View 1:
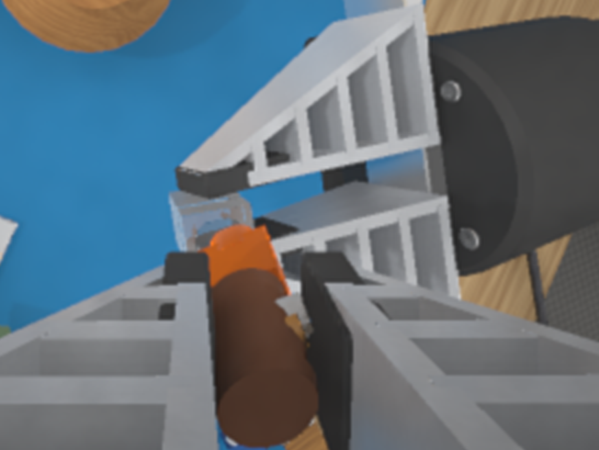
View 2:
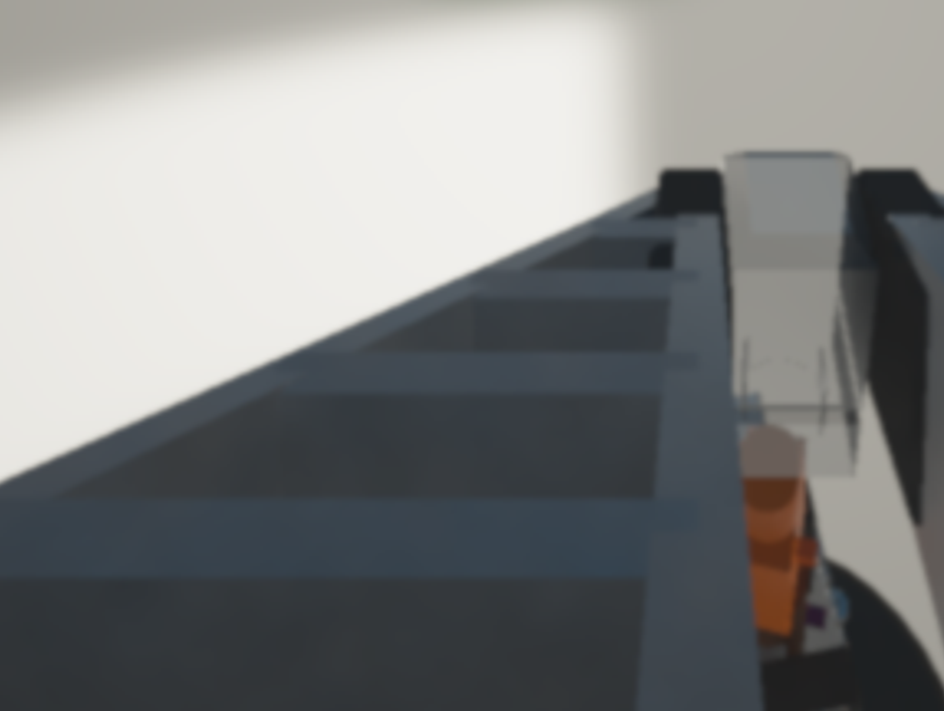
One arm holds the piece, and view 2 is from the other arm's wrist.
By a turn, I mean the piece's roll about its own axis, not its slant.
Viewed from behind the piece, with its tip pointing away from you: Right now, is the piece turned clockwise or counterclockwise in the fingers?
counterclockwise
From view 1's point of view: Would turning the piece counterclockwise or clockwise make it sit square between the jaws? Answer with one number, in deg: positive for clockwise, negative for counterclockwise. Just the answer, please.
22
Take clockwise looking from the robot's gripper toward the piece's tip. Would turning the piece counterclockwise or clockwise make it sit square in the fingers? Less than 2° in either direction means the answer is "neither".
clockwise
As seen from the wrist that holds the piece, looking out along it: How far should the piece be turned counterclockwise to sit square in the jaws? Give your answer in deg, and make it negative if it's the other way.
-22
